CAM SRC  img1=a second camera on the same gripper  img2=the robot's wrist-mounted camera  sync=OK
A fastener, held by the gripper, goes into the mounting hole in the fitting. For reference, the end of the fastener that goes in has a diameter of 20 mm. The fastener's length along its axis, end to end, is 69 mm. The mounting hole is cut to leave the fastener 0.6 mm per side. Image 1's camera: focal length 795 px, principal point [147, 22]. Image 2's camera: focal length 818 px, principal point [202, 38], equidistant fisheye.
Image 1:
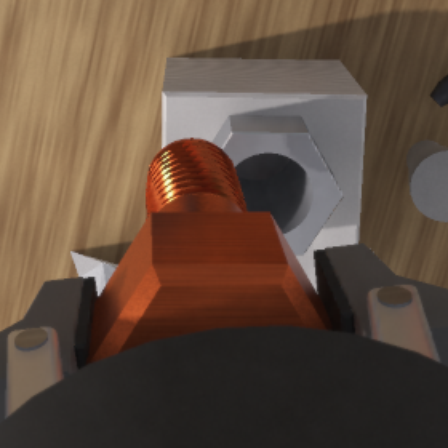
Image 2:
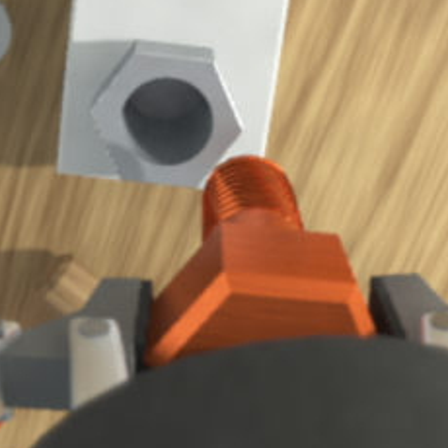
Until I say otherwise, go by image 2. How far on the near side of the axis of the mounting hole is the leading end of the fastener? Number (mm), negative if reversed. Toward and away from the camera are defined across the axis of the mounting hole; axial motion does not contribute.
-14.6
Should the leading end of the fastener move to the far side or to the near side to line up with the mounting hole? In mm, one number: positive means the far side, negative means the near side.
-14.6
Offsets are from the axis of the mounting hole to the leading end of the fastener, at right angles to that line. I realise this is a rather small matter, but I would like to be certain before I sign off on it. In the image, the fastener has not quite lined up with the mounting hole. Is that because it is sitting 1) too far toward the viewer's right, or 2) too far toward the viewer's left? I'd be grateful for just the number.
1
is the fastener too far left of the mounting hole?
no
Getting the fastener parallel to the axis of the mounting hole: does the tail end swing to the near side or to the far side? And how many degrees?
Far side, 1 degree
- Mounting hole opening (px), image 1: [268, 195]
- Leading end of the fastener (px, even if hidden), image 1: [191, 178]
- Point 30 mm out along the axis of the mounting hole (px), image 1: [282, 254]
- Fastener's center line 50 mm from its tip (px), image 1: [208, 302]
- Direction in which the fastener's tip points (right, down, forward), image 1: [0.00, -0.19, 0.98]
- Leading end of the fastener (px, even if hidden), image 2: [247, 196]
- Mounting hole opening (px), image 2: [166, 122]
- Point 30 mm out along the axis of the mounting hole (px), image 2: [168, 169]
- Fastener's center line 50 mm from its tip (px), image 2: [263, 312]
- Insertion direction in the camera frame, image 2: [-0.05, -0.21, 0.98]
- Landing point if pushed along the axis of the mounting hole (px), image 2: [240, 170]
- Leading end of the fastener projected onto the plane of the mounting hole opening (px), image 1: [191, 154]
